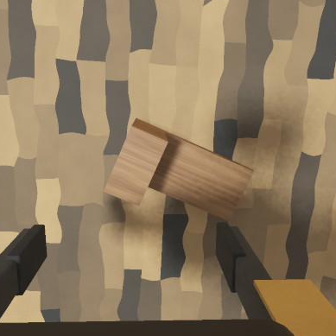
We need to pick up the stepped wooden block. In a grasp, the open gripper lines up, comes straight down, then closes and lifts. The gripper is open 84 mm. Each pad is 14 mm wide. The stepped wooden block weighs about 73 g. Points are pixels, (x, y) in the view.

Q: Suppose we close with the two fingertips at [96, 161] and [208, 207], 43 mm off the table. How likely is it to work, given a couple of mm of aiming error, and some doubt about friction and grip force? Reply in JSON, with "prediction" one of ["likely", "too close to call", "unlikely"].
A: {"prediction": "likely"}
